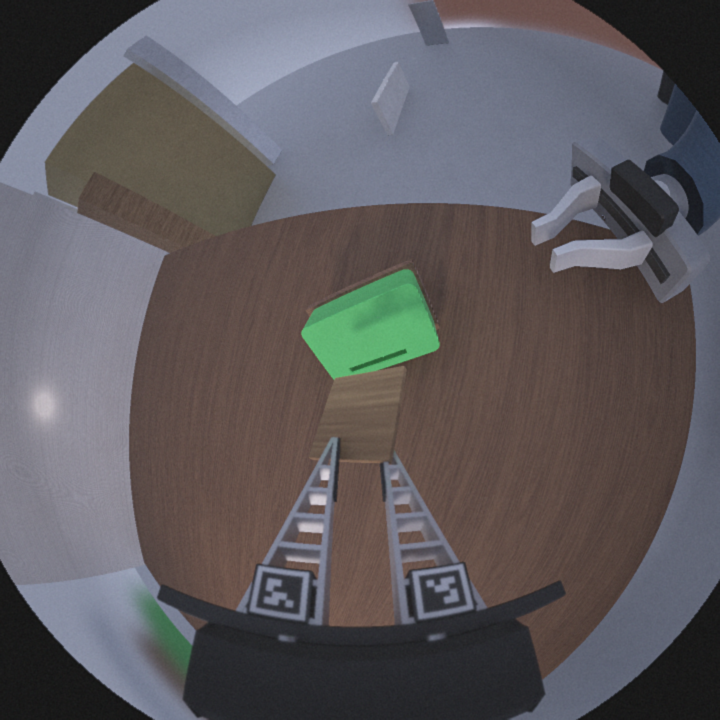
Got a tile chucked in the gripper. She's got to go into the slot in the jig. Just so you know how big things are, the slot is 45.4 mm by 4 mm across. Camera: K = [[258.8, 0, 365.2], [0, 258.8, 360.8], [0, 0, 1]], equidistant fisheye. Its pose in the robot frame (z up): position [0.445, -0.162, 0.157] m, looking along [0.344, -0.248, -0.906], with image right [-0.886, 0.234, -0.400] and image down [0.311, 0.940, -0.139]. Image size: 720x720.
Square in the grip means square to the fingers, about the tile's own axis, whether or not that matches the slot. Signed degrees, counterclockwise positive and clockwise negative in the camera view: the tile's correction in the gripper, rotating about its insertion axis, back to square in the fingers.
-30°
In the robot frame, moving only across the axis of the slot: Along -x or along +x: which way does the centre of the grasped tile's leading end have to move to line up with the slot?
+x
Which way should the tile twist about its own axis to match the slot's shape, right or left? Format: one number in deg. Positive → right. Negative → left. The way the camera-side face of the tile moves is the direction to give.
0
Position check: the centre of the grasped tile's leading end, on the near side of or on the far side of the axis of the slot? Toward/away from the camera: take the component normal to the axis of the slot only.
near side
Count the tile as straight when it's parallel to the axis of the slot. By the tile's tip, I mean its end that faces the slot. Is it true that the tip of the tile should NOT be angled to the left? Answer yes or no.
no
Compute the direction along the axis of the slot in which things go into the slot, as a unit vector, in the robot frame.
[0.00, -0.75, -0.66]
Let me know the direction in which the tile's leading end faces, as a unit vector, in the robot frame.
[-0.20, -0.82, -0.54]
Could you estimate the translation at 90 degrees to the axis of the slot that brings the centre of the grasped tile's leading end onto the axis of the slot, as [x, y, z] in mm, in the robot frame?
[7.0, 14.1, -15.9]
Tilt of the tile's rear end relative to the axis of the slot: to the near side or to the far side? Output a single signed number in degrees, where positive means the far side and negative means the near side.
+13
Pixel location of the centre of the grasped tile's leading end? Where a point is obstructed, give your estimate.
(368, 373)
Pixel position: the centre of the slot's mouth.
(377, 361)
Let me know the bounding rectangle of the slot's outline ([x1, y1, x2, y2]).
[349, 349, 407, 372]
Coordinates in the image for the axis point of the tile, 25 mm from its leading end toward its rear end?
(358, 412)
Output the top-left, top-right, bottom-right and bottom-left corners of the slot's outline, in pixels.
(349, 368), (405, 349), (407, 353), (351, 372)
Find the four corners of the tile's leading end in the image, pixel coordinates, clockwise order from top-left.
(334, 377), (404, 365), (406, 369), (337, 380)
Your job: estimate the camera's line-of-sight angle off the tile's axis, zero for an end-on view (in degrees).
54
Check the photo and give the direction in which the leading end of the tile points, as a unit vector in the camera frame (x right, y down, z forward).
[0.20, -0.75, 0.62]
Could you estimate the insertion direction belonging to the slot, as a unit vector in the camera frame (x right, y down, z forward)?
[0.09, -0.61, 0.79]
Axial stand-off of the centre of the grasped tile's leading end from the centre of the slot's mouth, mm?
40 mm
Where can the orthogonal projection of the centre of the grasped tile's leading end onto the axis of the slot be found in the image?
(373, 401)
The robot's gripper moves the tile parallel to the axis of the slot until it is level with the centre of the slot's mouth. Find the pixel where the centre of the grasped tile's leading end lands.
(373, 335)
